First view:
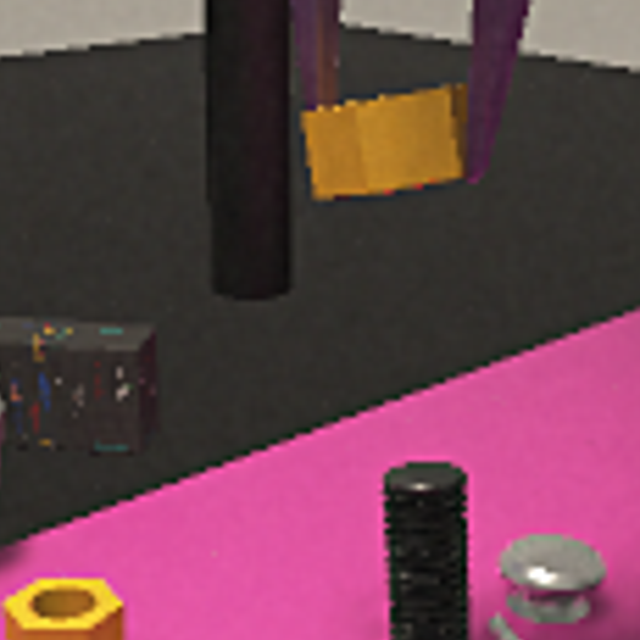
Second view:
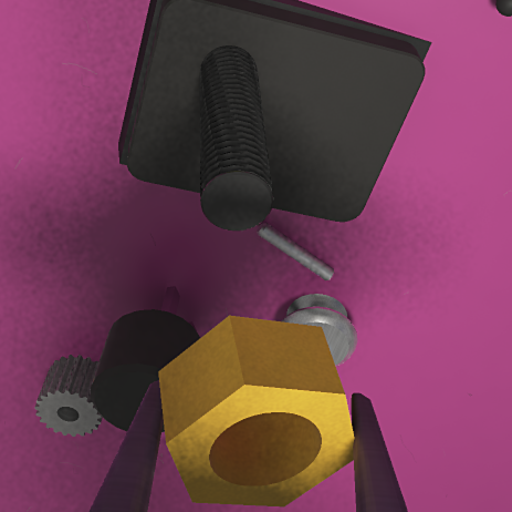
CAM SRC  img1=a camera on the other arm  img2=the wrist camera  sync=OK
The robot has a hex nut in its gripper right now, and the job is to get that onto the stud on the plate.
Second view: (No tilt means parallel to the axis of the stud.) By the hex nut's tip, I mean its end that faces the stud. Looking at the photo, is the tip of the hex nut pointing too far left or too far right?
It's pointing too far left.

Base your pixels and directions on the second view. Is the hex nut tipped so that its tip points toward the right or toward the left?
Its tip points toward the left.

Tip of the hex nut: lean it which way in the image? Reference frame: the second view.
Right

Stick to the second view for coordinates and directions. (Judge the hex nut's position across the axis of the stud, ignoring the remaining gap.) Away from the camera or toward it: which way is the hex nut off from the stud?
toward
